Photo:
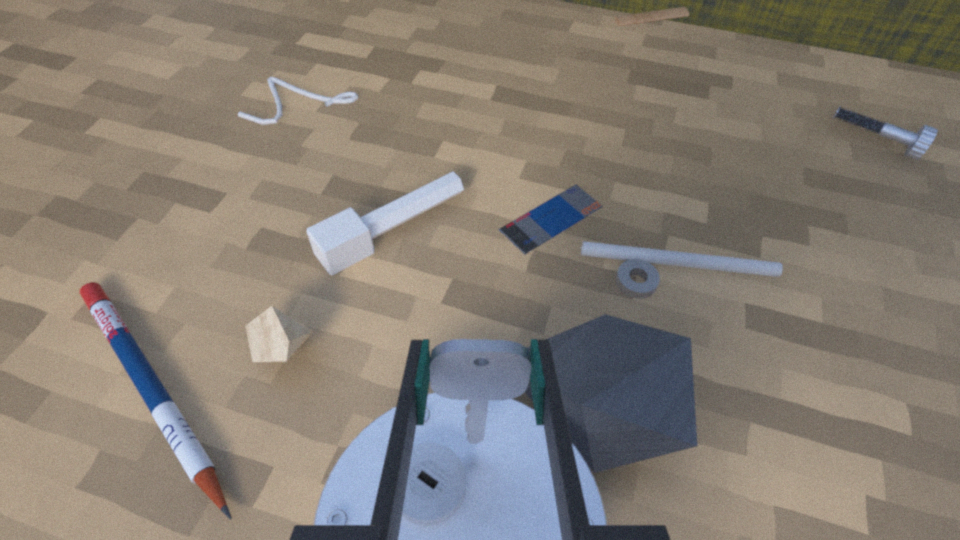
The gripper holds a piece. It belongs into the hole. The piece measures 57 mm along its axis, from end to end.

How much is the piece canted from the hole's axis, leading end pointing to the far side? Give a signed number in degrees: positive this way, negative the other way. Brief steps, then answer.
If it were straight, the piece would be seen about 21° from end-on
It's seen about 23° from end-on
Its rear end leans 23 - 21 = 2° to the far side, so its leading end points to the near side
=> -2
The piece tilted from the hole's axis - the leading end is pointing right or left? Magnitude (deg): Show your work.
Leading end at [473, 440]
50 mm back along its center line: [480, 360]
If it were straight, that would be at [475, 366]
The difference has a component of 6.2 px right
At about 3.93 px/mm, that's 6.2 / 3.93 = 1.6 mm
Its rear end leans asin(1.6 / 50) = 2° that way, so its leading end points left
=> Left, 2 deg
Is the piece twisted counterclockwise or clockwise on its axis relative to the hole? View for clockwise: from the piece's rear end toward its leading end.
Counterclockwise
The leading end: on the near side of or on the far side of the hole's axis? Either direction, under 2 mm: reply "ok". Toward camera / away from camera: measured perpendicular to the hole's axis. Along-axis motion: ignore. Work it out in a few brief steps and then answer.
Leading end at [473, 440], hole at [427, 479]
Gap along the axis ≈ 3.6 mm
Pushed straight in, it lands at [473, 444]
Its miss has a component of 31.4 px to the far side
Scale that way ≈ 3.1 px/mm
Offset = 31.4 / 3.1 = 10.1 mm
=> Far side
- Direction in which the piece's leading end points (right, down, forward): [-0.05, 0.63, 0.77]
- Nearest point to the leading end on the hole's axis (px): [427, 476]
